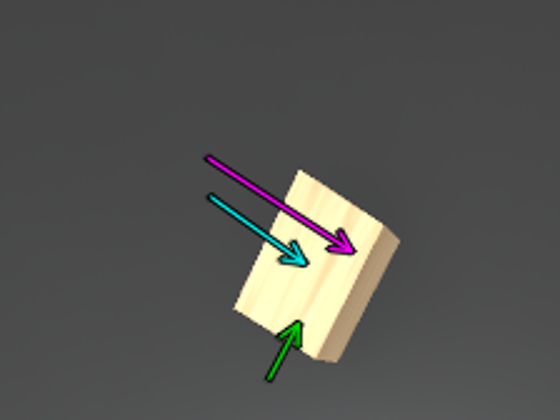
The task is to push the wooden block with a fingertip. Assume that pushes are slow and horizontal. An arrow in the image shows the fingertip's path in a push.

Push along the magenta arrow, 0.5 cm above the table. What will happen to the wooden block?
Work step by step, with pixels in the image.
The push goes from (208, 158) to (351, 251).
In the image, it goes mostly right.
The center of mass is at (319, 273). Projected to the push's height, it's at (325, 276).
The push's line passes above the center of mass.
Pushing right, above the center of mass, turns it clockwise.
Answer: It slides, and turns clockwise by about 50° (seen from above).
